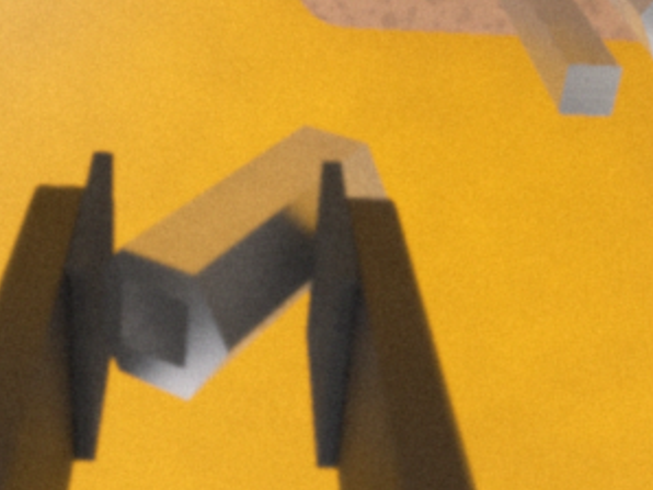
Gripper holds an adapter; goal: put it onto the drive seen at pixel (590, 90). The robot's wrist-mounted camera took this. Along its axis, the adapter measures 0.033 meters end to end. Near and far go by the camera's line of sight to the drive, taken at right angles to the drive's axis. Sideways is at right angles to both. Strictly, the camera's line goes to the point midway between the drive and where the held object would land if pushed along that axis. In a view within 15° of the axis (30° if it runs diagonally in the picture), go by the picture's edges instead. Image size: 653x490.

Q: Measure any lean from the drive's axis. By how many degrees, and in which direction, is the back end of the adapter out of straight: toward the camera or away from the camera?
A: 18°, toward the camera

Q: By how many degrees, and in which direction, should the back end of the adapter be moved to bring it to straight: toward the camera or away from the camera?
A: 18°, away from the camera

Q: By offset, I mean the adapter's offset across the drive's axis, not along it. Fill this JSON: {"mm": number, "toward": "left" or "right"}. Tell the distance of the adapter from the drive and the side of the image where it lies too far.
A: {"mm": 30, "toward": "left"}

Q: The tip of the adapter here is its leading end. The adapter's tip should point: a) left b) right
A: a

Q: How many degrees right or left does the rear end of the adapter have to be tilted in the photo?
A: 26° right.
